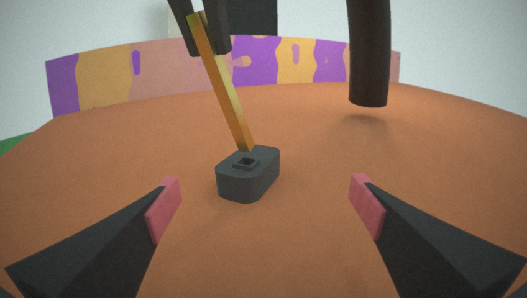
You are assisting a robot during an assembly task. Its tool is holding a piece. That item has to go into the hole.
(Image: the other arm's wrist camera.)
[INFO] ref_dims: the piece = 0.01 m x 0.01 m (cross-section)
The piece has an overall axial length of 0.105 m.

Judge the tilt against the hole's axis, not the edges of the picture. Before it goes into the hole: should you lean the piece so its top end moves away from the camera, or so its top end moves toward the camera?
away

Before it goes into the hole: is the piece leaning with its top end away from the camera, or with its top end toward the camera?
toward

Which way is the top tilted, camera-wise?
Toward the camera.

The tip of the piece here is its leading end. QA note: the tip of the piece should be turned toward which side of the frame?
Left

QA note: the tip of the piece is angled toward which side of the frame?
Right

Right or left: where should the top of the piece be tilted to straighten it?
right
